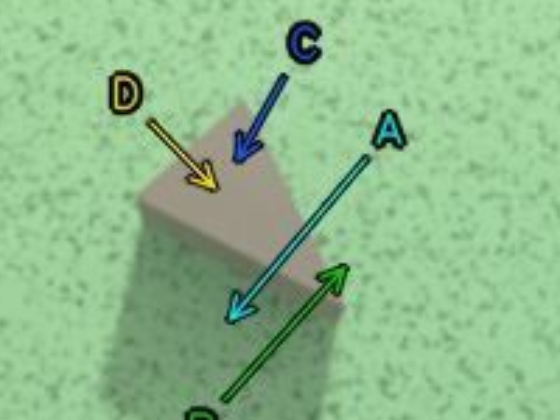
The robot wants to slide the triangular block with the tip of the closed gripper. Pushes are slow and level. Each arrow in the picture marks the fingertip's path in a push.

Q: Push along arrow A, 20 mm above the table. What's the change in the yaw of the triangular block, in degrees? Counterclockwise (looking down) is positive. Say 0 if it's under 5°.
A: -52
